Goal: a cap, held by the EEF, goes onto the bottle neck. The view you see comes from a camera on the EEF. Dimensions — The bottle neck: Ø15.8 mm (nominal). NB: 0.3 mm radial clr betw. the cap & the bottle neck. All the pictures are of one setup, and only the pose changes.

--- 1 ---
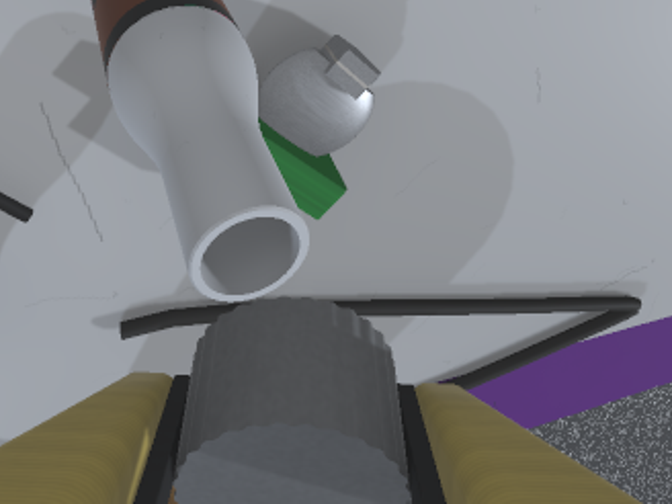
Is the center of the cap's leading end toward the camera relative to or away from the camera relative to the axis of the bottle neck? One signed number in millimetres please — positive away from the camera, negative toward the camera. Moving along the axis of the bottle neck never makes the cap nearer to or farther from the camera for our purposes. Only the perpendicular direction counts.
1.7

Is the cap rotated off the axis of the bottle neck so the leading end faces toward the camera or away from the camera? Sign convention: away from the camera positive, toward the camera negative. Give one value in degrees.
6

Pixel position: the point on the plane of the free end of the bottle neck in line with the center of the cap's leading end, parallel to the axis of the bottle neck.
[255, 265]

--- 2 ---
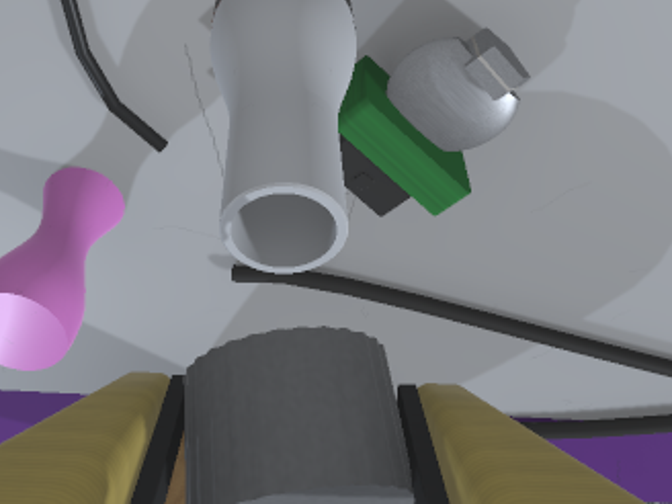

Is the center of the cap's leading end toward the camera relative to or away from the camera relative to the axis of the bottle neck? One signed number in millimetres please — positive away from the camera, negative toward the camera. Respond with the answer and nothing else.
4.7

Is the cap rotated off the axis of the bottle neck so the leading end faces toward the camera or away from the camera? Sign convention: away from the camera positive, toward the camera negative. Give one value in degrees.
-13

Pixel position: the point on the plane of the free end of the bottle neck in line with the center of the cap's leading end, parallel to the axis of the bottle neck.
[285, 258]

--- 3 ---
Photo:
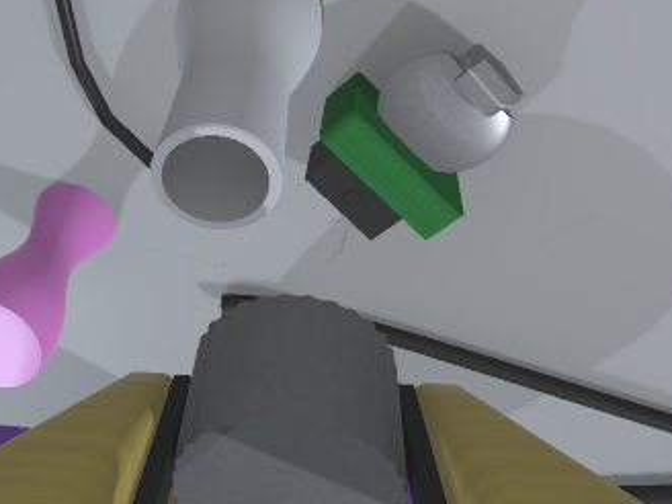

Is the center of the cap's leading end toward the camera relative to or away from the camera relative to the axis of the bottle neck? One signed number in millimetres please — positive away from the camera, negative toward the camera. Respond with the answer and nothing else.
12.4

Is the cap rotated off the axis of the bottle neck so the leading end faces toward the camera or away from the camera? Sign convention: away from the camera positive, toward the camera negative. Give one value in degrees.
0

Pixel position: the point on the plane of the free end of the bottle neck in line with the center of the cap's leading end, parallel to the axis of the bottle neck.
[299, 268]

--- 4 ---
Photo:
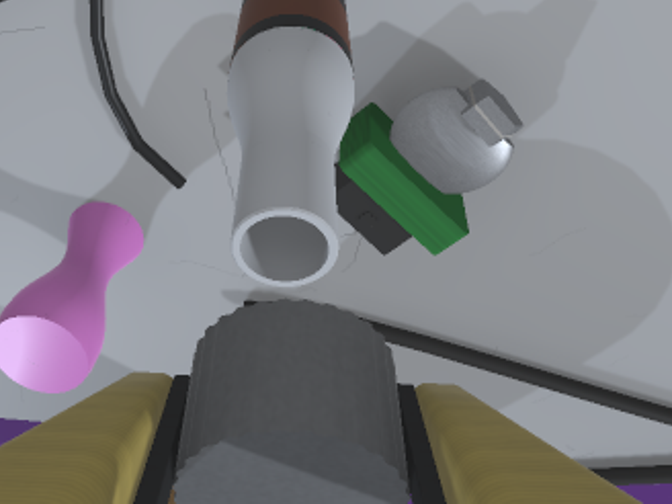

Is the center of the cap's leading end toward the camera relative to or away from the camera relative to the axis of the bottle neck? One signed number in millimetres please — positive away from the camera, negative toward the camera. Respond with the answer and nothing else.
-8.1

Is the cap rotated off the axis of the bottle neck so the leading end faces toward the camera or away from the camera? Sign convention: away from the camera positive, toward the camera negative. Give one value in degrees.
-2

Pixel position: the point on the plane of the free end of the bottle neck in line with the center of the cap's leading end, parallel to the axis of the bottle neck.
[296, 207]

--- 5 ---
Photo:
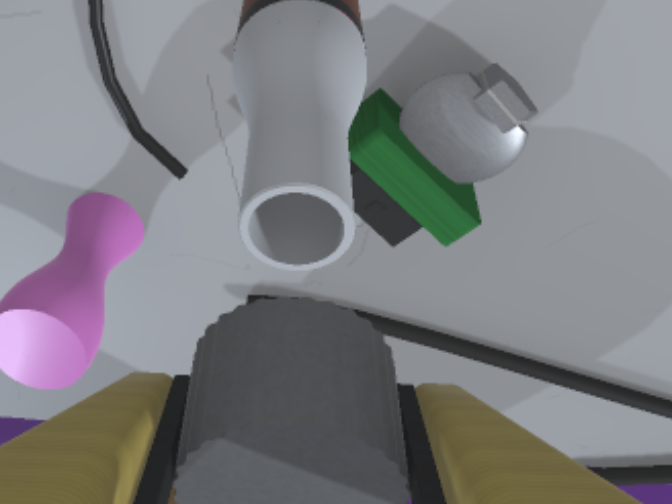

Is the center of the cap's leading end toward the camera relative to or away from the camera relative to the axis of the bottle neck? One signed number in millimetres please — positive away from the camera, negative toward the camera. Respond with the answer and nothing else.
0.0

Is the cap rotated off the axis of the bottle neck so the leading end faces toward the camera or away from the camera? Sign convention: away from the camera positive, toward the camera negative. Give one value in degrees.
0

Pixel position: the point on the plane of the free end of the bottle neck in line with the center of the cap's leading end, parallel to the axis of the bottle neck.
[296, 229]

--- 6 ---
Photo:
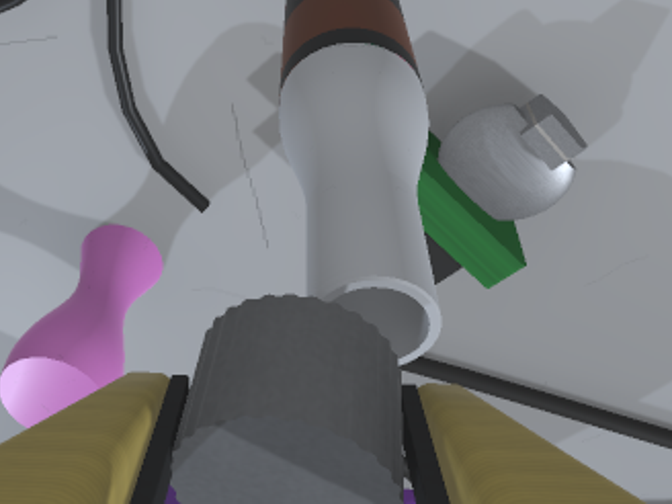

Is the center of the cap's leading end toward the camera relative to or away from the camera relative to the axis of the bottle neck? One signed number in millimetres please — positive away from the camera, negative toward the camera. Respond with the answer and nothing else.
-2.1

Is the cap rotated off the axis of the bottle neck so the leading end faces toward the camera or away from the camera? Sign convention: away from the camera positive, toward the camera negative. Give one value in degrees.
2

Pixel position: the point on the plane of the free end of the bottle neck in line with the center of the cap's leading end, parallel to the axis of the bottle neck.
[300, 315]

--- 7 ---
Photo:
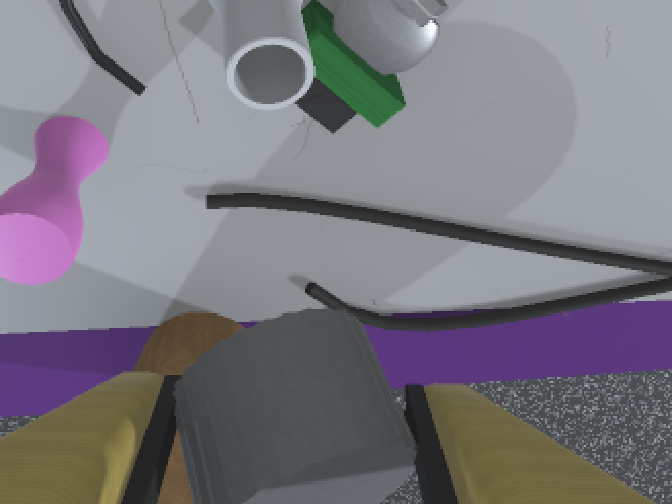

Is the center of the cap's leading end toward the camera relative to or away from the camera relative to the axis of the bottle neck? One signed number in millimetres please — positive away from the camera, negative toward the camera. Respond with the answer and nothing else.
-1.0

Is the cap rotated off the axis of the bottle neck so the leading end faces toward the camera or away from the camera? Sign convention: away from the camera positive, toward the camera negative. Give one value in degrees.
-8

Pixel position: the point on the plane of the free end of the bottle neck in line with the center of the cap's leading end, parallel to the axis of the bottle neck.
[244, 73]

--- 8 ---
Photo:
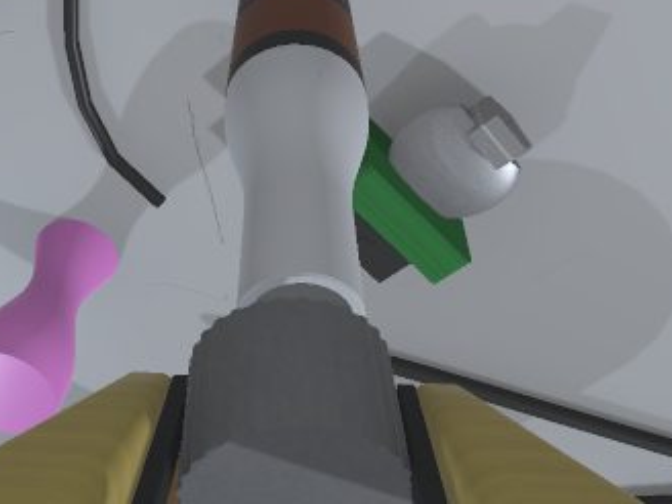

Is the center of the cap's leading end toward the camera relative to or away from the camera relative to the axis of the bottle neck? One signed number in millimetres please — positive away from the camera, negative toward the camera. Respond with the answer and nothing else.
-3.4

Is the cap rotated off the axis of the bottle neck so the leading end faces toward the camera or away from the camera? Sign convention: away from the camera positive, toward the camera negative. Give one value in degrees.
0

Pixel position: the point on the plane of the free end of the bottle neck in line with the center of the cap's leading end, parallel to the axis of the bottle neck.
[289, 301]
